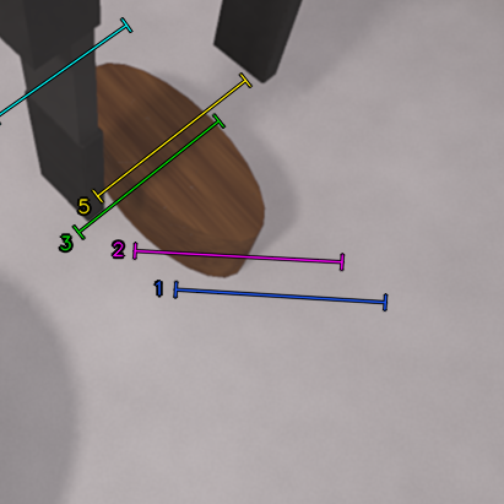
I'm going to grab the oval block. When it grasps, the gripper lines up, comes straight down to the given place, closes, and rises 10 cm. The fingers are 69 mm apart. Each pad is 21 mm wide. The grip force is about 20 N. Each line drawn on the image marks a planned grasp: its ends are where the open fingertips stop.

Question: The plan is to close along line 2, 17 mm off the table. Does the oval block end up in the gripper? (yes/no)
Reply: no
